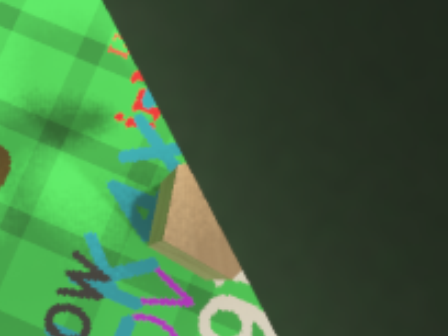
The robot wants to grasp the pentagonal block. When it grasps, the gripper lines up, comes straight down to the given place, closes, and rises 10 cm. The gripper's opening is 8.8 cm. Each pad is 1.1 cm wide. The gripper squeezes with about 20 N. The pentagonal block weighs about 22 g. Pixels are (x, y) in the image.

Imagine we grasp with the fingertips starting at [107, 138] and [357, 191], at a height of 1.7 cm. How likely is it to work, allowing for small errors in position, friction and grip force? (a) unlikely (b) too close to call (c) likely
a
